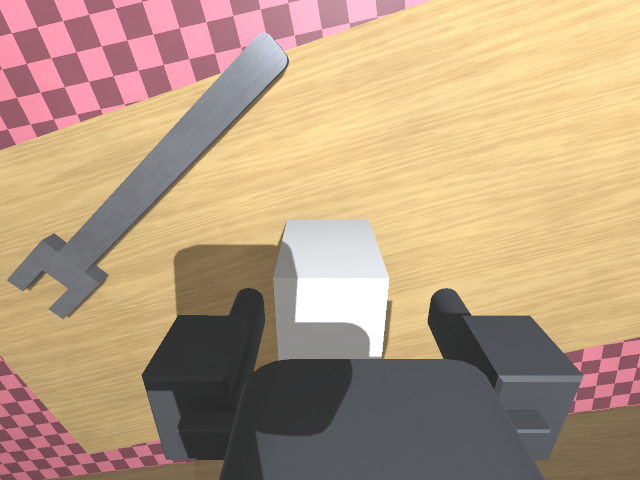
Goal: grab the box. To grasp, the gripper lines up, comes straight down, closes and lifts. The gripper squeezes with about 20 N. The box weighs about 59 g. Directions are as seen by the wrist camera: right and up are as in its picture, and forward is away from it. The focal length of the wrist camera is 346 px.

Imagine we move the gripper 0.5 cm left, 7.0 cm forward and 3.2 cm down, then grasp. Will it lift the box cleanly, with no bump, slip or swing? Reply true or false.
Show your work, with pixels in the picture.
Open fingertips: (275, 340) and (382, 340)
Their height above the table: 4.9 cm
Way in: clear.
The fingers overlap it by 2.4 cm from their tips.
Width at the pads: 5.2 cm
Once gripped, the pads press on it head-on.
Weight: about 59 g
Center of mass: (328, 290), 2.7 cm horizontally from the middle of where it's gripped
The pads can hold that.
Answer: true
